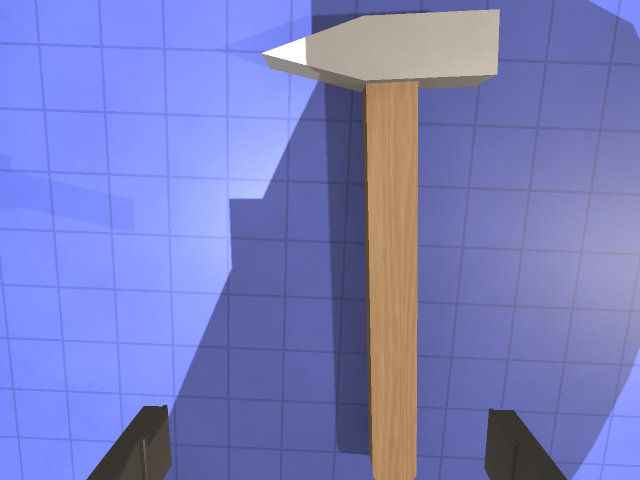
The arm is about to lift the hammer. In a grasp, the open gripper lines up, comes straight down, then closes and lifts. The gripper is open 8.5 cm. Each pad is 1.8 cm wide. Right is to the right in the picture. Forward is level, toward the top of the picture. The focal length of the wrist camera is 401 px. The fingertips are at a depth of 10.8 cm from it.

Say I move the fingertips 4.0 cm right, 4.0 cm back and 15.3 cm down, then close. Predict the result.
It swings in the fingers, since they grip too far from its center of mass.

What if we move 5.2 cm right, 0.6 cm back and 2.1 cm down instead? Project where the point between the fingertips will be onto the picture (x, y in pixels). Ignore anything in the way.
(490, 413)

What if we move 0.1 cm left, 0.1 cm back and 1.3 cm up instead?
(322, 476)

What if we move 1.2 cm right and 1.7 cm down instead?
(366, 401)

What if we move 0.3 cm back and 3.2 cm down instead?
(327, 383)
